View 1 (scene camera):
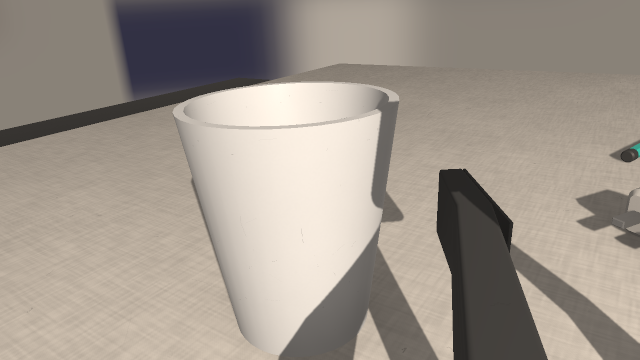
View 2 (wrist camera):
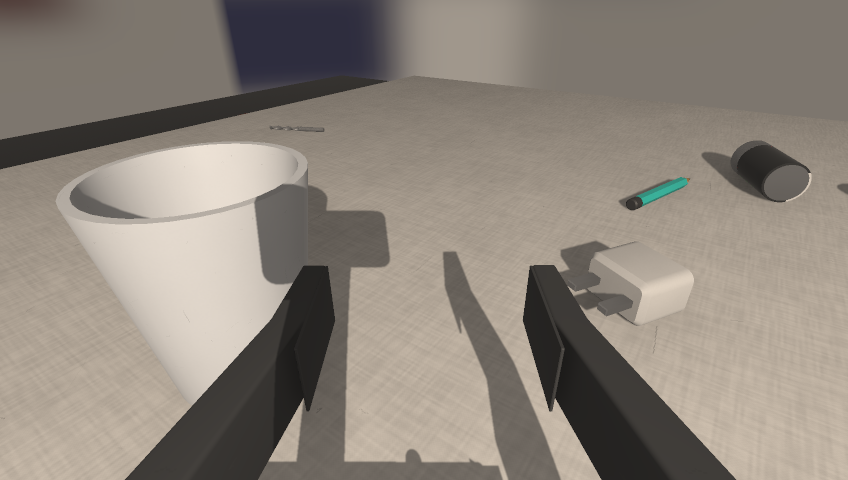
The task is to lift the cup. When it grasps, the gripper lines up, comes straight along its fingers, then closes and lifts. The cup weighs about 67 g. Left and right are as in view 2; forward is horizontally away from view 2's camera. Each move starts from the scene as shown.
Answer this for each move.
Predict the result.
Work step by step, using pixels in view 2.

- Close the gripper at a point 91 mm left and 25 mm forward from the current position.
Open fingertips: (94, 253) and (259, 253)
Their height above the table: 66 mm
Way in: a finger hits the cup at (236, 252).
Answer: A finger hits the cup on the way in.

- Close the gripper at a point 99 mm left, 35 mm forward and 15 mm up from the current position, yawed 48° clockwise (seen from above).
Open fingertips: (135, 181) and (179, 232)
Their height above the table: 81 mm
Way in: a finger hits the cup at (95, 222).
Answer: A finger hits the cup on the way in.
